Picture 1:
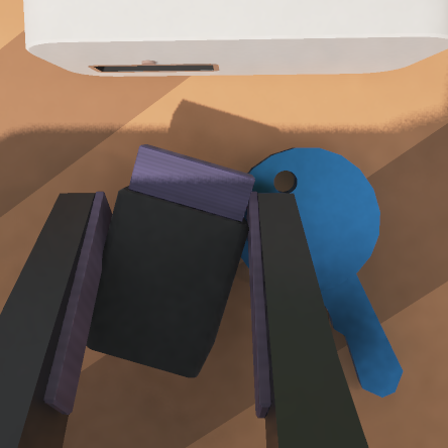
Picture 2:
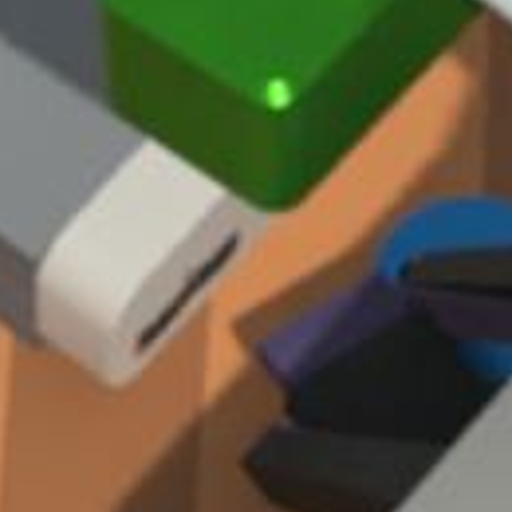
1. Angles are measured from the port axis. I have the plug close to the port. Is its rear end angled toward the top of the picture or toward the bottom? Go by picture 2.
Bottom

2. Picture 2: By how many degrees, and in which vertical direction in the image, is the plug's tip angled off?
15.8° up

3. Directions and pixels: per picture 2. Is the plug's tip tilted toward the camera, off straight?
No.

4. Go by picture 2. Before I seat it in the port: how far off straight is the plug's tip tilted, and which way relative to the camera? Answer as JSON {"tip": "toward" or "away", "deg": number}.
{"tip": "away", "deg": 4.5}

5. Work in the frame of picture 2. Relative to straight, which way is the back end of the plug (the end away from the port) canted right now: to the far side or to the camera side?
Camera side

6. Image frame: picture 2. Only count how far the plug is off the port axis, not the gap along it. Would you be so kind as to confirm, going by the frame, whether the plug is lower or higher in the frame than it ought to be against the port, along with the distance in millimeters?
Higher, 7 mm
